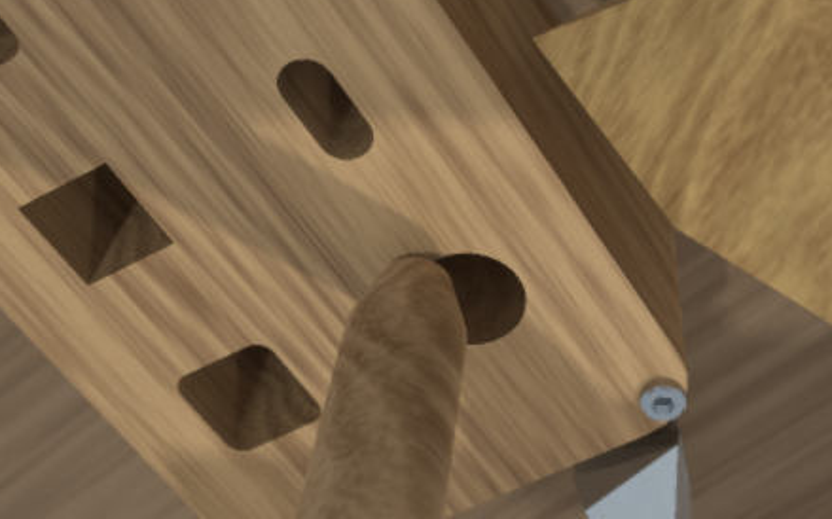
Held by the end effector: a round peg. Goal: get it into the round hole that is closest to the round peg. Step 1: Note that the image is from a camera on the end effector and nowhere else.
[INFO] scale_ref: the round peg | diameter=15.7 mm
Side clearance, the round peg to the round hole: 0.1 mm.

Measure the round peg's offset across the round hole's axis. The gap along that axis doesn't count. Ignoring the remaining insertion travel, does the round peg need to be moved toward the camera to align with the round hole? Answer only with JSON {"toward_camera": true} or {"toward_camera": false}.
{"toward_camera": false}

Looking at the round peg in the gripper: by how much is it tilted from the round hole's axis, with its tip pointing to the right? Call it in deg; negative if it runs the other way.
0
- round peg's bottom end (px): (415, 286)
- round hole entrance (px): (468, 299)
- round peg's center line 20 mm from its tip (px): (394, 396)
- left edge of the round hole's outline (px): (411, 291)
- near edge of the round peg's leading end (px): (419, 257)
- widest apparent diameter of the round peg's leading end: 74 px
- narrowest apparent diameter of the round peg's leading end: 58 px
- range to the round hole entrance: 17.9 cm
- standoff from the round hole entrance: 1.6 mm
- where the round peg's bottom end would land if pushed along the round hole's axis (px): (416, 279)
